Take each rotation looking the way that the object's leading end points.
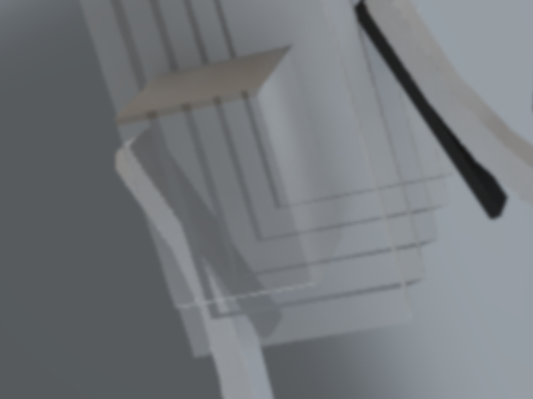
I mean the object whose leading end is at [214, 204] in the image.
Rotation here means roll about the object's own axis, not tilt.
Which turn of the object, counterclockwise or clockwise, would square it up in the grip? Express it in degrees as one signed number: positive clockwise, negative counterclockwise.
19
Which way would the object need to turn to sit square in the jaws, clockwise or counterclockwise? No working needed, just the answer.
clockwise
